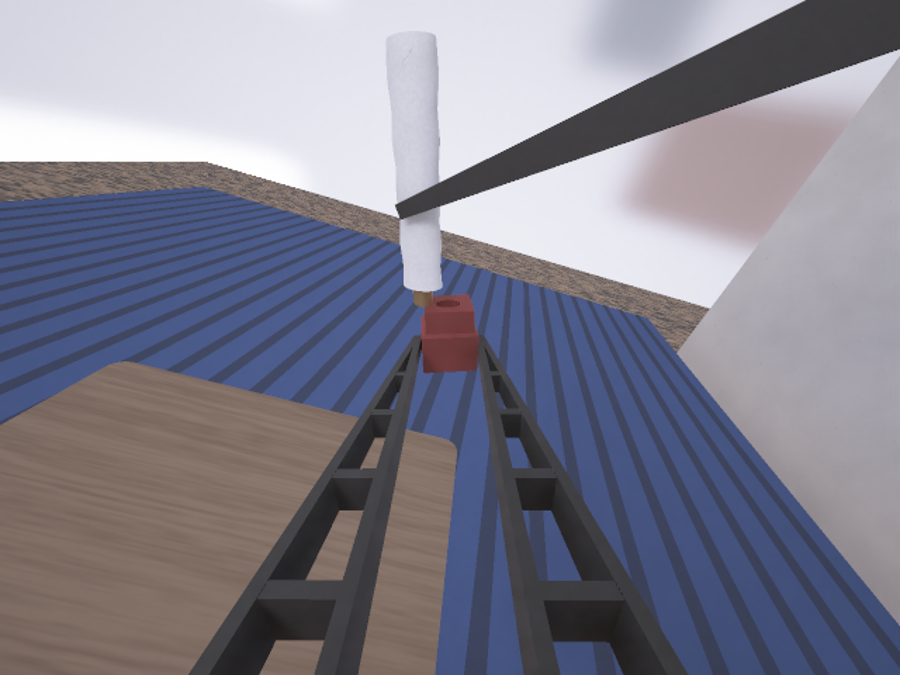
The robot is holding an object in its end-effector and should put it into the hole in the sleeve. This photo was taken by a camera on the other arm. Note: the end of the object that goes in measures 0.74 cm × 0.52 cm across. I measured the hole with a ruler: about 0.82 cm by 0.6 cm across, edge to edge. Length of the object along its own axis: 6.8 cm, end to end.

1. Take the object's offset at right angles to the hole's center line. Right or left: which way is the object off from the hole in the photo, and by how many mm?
Left, 8.5 mm
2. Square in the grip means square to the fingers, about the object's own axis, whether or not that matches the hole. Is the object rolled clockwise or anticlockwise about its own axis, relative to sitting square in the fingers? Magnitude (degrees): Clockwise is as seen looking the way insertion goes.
Can't tell exactly from this view: somewhere between 23° clockwise and 8° anticlockwise. I'd look again from closer, or from another side.
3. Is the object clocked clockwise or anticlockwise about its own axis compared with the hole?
Clockwise
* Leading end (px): (423, 303)
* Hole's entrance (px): (448, 303)
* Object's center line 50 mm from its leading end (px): (415, 131)
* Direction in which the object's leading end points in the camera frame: [0.00, 0.86, 0.50]
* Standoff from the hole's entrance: 0.1 mm
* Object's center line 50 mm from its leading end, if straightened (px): (415, 131)
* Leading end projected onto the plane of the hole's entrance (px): (423, 304)
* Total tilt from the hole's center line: 0°
